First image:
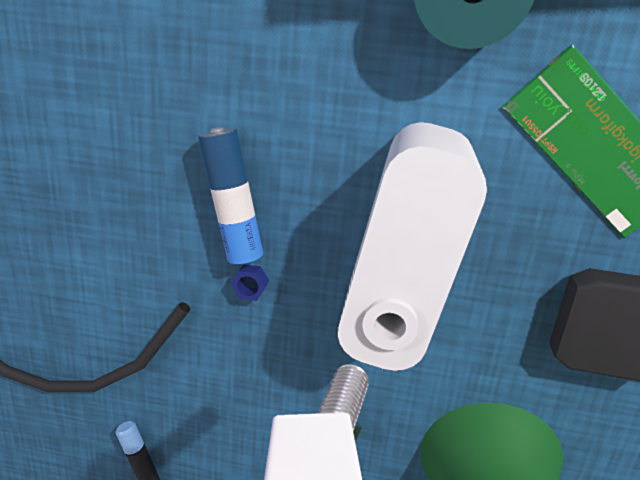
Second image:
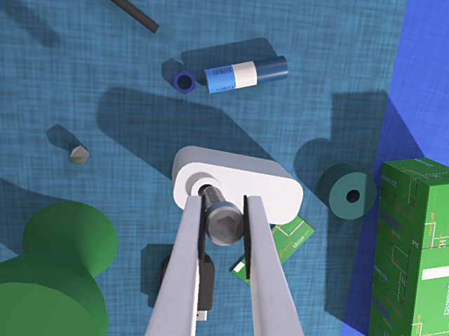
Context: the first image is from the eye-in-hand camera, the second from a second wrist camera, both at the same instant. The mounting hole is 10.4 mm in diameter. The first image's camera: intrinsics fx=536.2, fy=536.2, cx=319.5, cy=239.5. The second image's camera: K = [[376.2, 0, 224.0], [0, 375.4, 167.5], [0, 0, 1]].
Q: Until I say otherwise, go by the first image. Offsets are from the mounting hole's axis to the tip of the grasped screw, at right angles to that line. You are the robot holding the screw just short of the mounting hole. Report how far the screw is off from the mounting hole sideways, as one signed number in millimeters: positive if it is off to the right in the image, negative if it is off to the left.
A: -9.1 mm

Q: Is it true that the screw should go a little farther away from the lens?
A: No

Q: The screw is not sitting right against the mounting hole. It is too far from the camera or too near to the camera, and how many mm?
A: Too far from the camera, by 1.3 mm.

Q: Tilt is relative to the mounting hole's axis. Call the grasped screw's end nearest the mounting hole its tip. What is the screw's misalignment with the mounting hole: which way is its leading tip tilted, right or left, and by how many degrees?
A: Right, 7 degrees
